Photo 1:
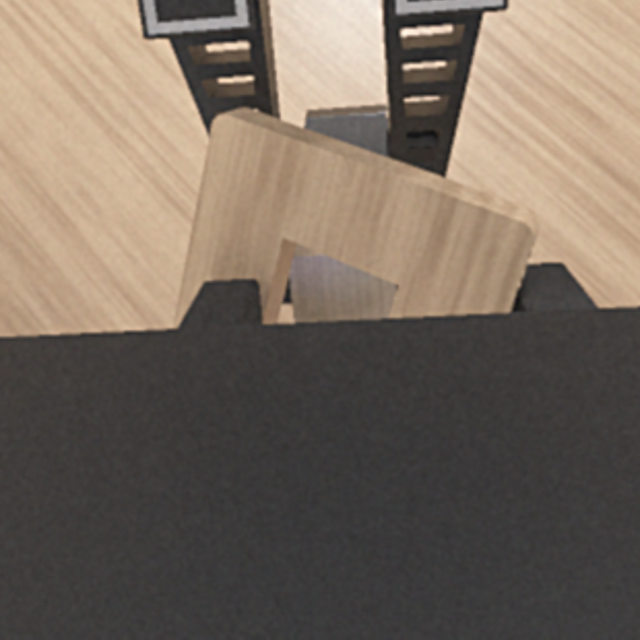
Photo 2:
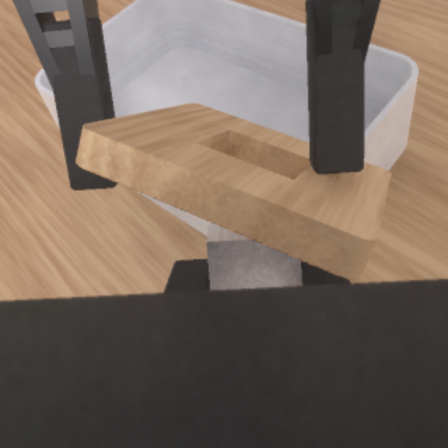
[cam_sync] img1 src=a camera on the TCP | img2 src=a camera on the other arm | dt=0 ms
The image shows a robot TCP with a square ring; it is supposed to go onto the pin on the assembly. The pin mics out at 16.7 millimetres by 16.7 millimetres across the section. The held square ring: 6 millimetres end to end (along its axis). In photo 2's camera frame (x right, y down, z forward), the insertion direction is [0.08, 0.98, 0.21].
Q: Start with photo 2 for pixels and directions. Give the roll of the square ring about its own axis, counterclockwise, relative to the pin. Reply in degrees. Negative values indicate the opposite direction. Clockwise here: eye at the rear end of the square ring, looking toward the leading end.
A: -18

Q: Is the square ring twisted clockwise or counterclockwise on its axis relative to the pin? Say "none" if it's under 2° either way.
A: clockwise
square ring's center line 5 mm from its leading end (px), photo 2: [256, 158]
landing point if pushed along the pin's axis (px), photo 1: [342, 269]
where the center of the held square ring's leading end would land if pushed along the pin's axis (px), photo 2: [252, 234]
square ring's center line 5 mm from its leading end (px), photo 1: [327, 312]

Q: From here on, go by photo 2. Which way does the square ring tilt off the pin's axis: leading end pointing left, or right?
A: left

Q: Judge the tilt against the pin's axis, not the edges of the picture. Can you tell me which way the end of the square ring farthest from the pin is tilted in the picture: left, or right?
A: Right
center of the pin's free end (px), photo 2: [251, 224]
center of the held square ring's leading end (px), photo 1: [340, 298]
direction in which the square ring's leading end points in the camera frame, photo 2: [-0.26, 0.91, 0.31]

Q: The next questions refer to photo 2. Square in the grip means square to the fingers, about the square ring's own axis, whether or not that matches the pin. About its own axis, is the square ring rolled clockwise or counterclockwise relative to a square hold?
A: clockwise
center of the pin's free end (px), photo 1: [344, 302]

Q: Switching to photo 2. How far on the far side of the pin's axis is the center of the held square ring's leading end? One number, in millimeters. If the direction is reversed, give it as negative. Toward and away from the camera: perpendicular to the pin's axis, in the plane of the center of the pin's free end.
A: -6

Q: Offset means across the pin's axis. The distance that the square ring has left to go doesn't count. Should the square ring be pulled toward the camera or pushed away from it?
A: pushed
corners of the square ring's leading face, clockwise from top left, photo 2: [69, 163], [187, 127], [380, 198], [358, 285]
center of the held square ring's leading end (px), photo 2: [248, 183]

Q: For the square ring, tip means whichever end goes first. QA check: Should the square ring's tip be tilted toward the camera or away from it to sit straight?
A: The tip should be tilted 6° toward the camera.

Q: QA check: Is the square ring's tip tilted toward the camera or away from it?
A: The tip is tilted 6° away from the camera.
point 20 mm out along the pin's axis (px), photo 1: [342, 373]
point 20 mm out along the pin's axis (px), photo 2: [244, 122]
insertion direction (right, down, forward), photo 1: [0.06, -0.29, 0.95]

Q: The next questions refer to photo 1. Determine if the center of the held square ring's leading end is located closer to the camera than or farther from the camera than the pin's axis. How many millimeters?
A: closer, 6 mm

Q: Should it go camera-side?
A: No.

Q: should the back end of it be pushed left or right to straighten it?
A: right

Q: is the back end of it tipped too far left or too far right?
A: left
